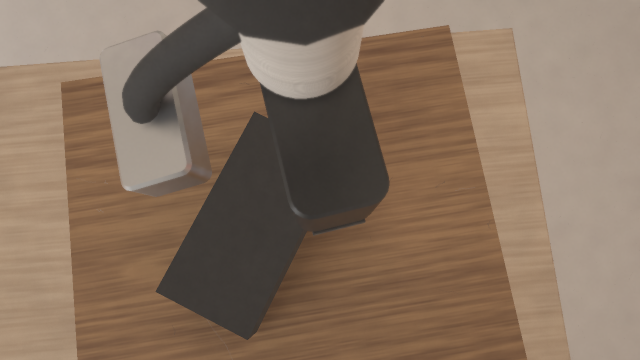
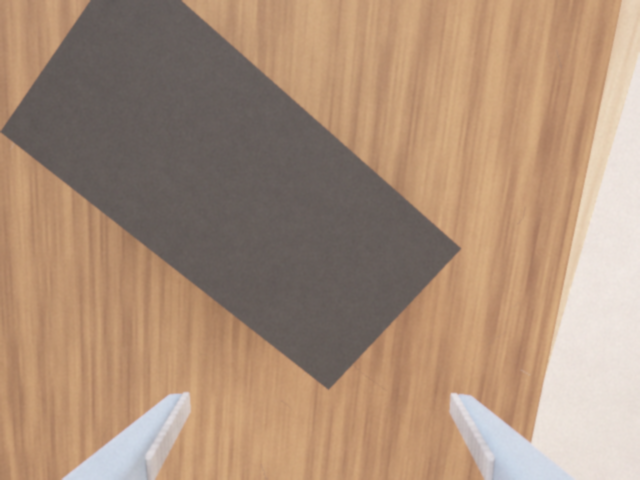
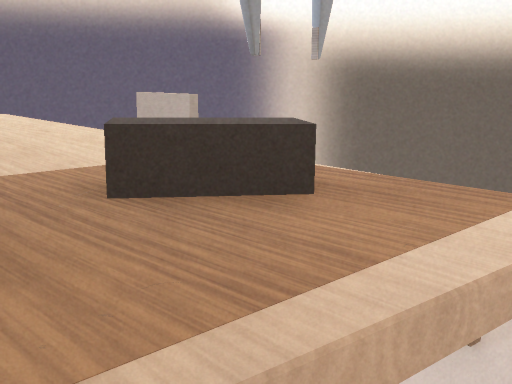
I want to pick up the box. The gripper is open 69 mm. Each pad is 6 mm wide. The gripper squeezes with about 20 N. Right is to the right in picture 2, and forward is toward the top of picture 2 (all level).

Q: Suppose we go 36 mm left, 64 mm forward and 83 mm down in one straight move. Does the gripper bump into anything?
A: Yes.
